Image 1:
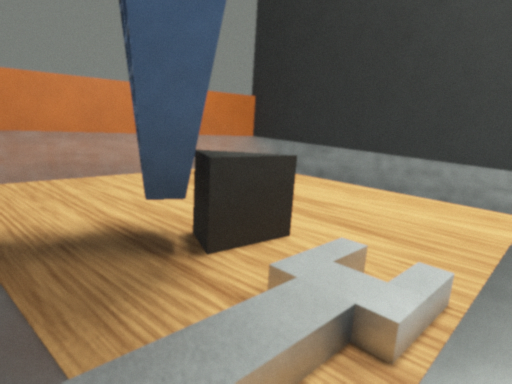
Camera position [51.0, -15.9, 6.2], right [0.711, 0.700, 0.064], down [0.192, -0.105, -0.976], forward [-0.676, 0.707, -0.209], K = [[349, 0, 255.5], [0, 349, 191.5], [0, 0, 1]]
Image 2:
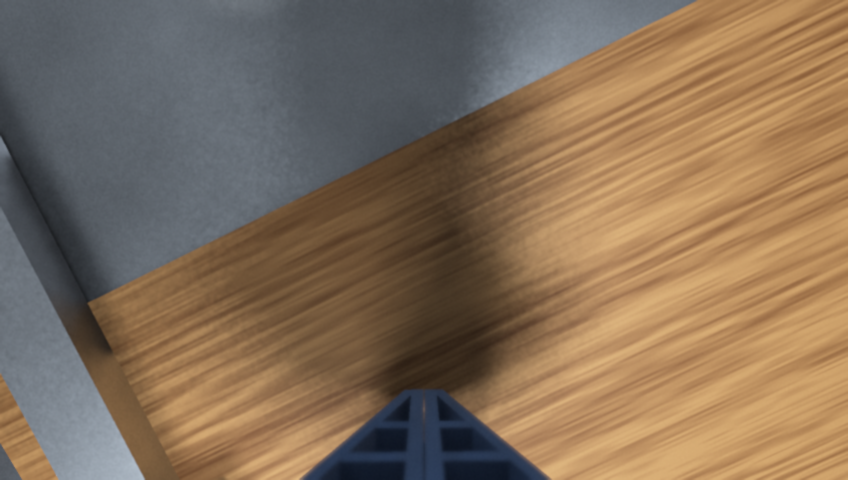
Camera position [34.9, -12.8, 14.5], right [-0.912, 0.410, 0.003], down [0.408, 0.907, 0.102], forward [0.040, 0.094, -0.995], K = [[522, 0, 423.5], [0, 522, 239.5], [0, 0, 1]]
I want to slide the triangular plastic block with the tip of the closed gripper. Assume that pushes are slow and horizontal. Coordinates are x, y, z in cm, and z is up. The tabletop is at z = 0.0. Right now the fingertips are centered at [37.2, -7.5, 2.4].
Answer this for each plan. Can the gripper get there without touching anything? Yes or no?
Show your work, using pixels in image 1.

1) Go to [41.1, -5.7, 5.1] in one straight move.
Path of the gripper's tip: [164, 197] to [256, 146]
Height above the table: 2.4 cm to 5.1 cm
After 1.0 cm, a finger hits the triangular plastic block at [205, 154].
Answer: No
